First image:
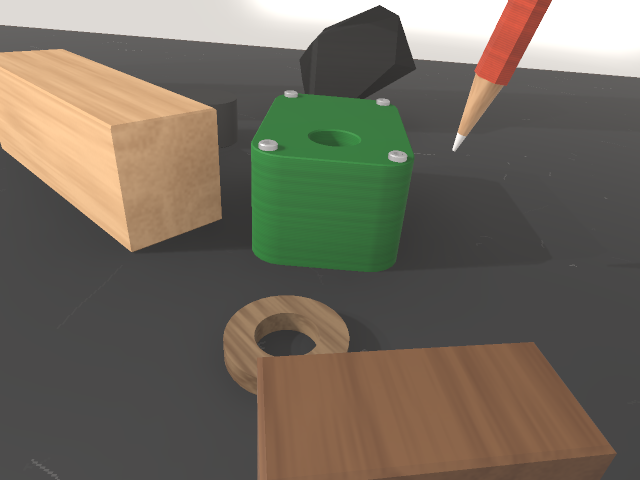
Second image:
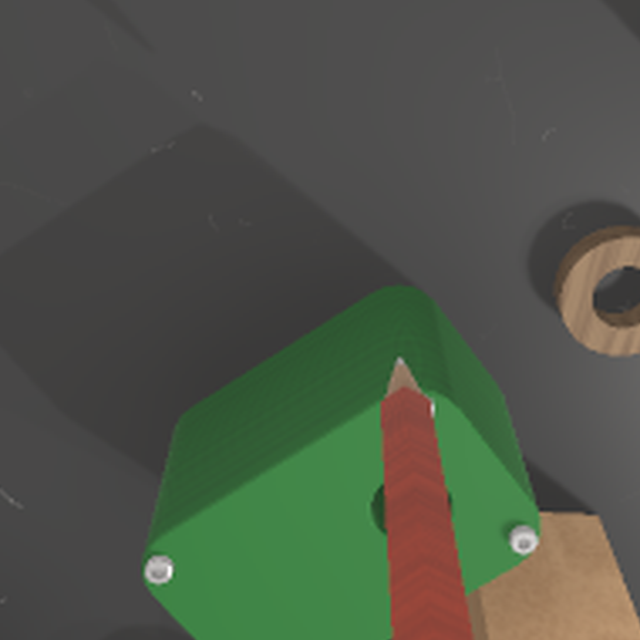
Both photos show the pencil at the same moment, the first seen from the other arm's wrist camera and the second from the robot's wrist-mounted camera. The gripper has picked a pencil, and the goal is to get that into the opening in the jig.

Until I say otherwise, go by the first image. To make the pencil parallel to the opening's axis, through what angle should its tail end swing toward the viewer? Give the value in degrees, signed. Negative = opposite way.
-4
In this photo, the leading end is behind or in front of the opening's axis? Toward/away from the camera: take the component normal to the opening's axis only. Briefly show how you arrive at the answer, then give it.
The first image: leading end at (453, 150), opening at (334, 137)
The second image: leading end at (399, 359), opening at (410, 509)
Let g be the gap along the axis, d the offset away from the first image's camera, and s the offset to the right in the first image
s ≈ 33.6 mm
In the first image it looks -0.7 mm out along the axis: 0.95 g + 0.31 d - 0.04 s = -0.7
In the second image it looks 1.2 mm across the axis (right is positive): -0.94 d - 0.35 s = 1.2
Solving: g = 5.2 mm, d = -13.8 mm
Answer: in front
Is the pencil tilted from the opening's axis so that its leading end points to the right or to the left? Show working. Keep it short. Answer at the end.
Leading end at (453, 150)
30 mm back along its center line: (512, 34)
If it were straight, that would be at (481, 26)
The difference has a component of 30.5 px to the right
At about 4.49 px/mm, that's 30.5 / 4.49 = 6.8 mm
Its tail end leans asin(6.8 / 30) = 13° that way, so its leading end points to the left
Answer: left
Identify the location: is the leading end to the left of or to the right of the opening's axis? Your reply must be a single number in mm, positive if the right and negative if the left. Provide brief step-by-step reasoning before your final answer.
Leading end at (453, 150), opening at (334, 137)
Gap along the axis ≈ 5.1 mm
Pushed straight in, it lands at (449, 168)
Its miss has a component of 118.1 px to the right
Scale that way ≈ 3.51 px/mm
Offset = 118.1 / 3.51 = 33.6 mm
Answer: 33.6
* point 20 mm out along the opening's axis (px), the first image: (340, 68)
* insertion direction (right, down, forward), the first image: [-0.08, 0.86, 0.51]
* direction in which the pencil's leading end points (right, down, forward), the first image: [-0.29, 0.76, 0.58]
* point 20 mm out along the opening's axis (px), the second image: (422, 607)
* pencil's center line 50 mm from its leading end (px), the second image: (420, 542)
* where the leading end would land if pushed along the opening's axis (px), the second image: (397, 341)
